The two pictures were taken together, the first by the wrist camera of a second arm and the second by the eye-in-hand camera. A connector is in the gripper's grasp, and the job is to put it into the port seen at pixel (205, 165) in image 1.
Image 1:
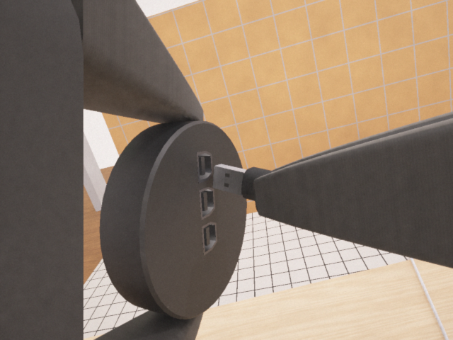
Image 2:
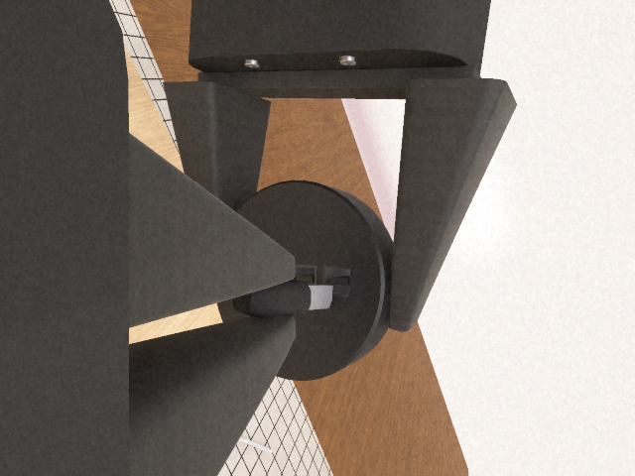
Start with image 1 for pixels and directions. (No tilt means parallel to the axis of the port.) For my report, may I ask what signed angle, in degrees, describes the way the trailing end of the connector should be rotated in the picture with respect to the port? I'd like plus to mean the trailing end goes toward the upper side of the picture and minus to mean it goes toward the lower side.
+10°
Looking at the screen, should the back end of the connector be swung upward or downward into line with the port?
upward
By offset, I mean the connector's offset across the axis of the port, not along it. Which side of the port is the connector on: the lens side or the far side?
the far side
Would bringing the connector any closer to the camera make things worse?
No
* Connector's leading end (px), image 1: [218, 174]
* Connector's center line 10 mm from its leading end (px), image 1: [242, 180]
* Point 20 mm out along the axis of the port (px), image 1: [258, 166]
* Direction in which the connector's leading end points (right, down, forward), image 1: [-0.86, -0.20, 0.48]
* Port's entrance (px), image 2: [337, 281]
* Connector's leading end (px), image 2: [322, 296]
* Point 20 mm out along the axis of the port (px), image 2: [306, 285]
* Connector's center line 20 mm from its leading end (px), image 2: [279, 297]
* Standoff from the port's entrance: 2.4 mm
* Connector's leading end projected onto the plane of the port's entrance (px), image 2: [326, 295]
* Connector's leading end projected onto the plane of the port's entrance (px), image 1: [212, 174]
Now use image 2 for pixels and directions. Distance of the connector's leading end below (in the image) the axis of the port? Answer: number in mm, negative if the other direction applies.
3.9
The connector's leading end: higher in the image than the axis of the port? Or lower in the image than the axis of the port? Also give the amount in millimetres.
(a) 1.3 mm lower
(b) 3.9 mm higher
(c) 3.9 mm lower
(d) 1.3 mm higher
c
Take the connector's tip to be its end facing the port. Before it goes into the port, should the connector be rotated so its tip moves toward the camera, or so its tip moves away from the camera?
It should be rotated so its tip moves away from the camera.
